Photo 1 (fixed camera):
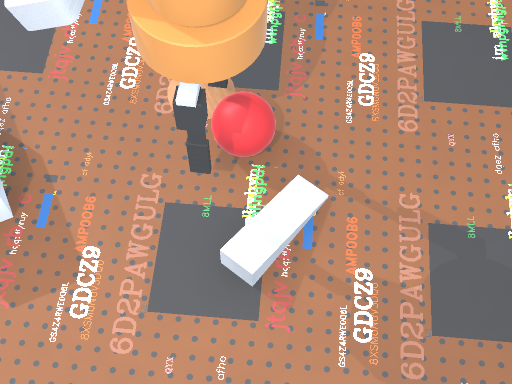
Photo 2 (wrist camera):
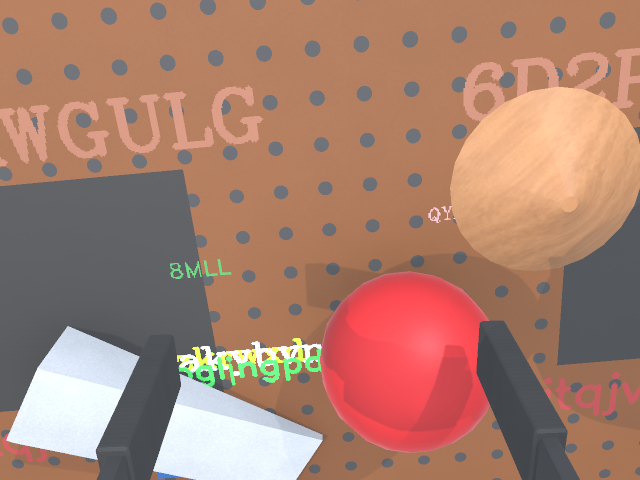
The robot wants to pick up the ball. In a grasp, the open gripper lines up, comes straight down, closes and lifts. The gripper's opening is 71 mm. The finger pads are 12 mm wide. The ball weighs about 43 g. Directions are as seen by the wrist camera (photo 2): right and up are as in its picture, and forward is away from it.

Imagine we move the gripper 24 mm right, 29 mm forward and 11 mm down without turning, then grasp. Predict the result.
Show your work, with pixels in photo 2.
Open fingertips: [286, 376] and [534, 366]
Their height above the table: 31 mm
Way in: clear.
The fingers overlap it by 20 mm from their tips.
Width at the pads: 49 mm
Once gripped, the pads press on it about 10° from head-on.
Weight: about 43 g
Center of mass: [408, 359], 0 mm horizontally from the middle of where it's gripped
The pads can hold that.
Answer: It's held firmly, and lifts cleanly.

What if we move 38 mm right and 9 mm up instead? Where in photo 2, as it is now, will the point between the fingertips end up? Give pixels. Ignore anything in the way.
[489, 315]

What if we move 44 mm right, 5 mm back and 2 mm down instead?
[518, 367]
